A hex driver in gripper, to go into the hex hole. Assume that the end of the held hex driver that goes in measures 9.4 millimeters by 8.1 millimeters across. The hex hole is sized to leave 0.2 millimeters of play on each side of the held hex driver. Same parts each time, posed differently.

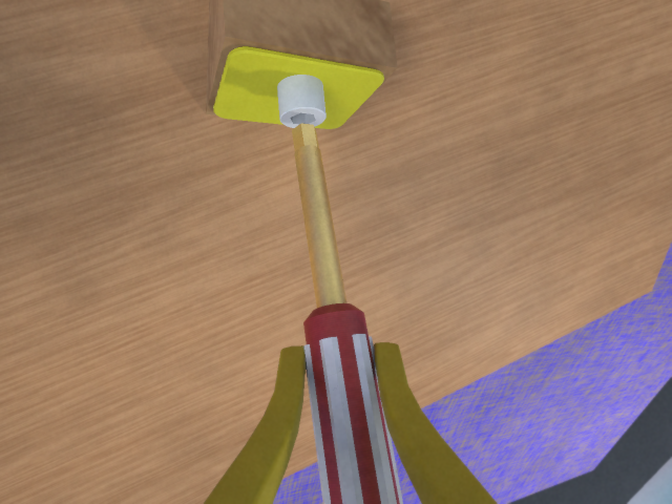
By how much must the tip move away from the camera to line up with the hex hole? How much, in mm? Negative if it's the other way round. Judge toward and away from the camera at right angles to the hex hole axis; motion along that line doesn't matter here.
-0.1
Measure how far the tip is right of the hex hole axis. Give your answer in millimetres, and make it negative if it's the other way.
0.0
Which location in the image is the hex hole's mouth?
(303, 119)

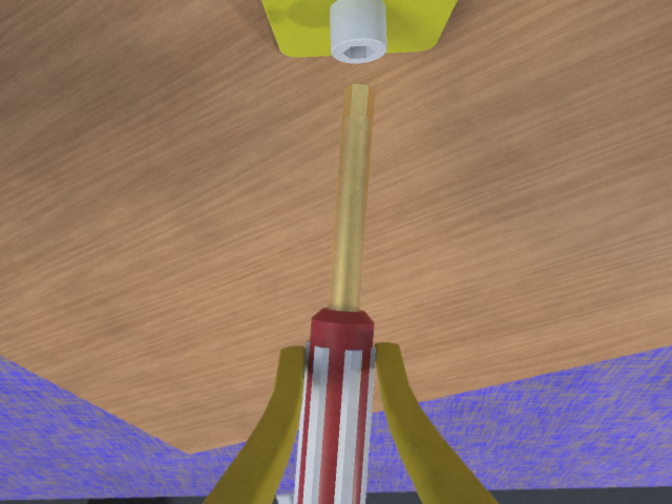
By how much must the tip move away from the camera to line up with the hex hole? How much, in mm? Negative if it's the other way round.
0.1
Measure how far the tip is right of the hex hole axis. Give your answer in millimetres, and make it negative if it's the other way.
-0.1
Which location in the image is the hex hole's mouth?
(358, 52)

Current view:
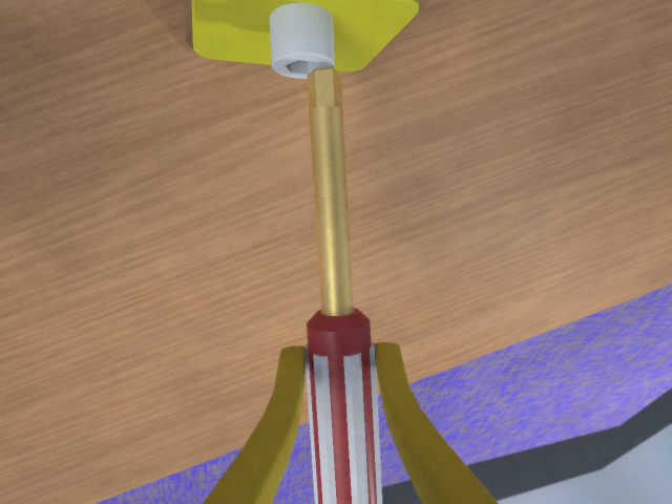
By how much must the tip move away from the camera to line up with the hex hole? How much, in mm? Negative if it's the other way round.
-1.4
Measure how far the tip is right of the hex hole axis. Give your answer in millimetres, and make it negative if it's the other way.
5.5
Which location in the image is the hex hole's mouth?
(303, 67)

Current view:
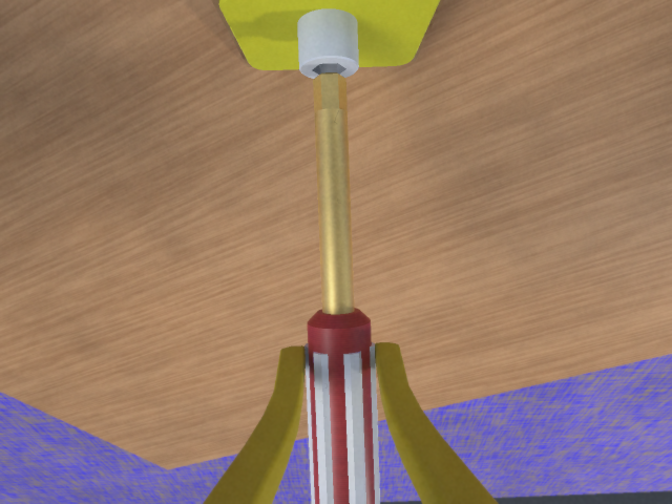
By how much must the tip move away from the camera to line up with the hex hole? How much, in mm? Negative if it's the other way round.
0.0
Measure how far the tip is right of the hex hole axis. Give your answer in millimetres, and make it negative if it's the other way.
0.0
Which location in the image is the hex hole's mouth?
(329, 69)

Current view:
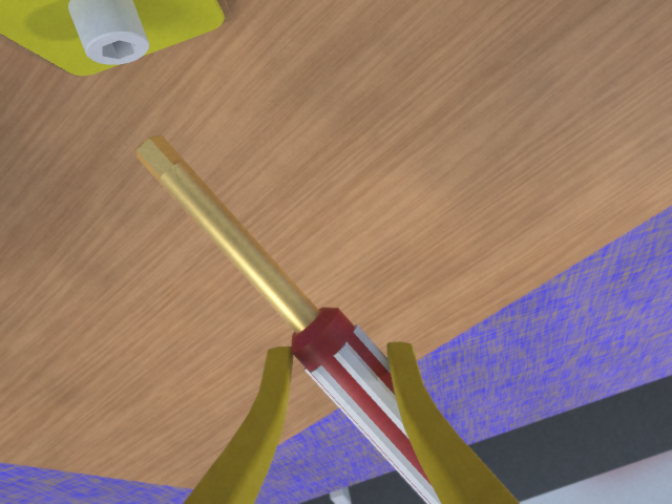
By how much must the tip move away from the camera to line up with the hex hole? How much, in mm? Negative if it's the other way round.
4.0
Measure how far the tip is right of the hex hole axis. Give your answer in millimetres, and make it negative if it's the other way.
-1.9
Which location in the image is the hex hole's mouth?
(118, 50)
